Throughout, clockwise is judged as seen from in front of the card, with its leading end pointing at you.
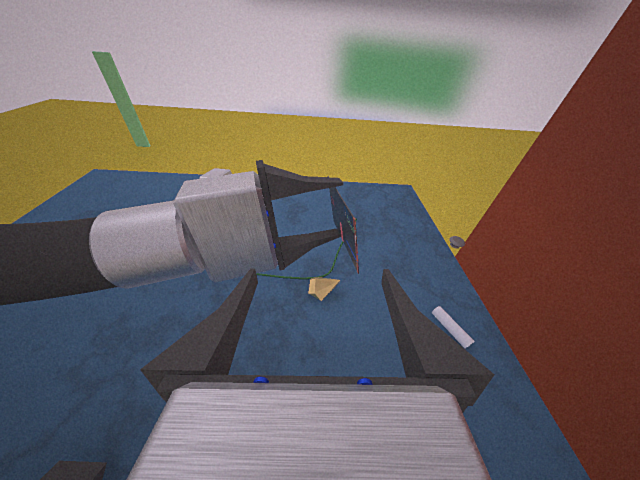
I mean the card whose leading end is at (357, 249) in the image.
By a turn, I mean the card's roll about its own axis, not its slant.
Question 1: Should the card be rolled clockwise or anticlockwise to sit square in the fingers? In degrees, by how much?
clockwise, 5.5°
